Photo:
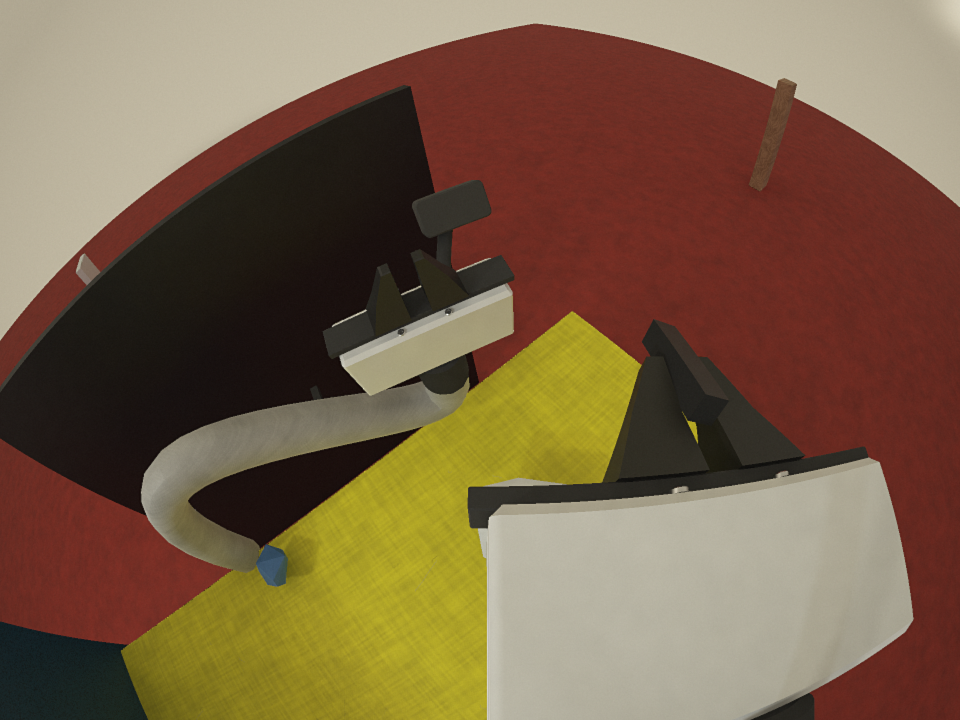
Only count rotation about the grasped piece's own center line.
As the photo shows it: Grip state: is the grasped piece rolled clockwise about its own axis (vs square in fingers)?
yes

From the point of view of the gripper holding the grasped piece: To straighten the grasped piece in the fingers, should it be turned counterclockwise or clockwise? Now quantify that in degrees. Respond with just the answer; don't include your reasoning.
counterclockwise, 15.8°

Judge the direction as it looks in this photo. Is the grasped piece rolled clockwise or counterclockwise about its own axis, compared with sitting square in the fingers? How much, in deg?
clockwise, 15.8°
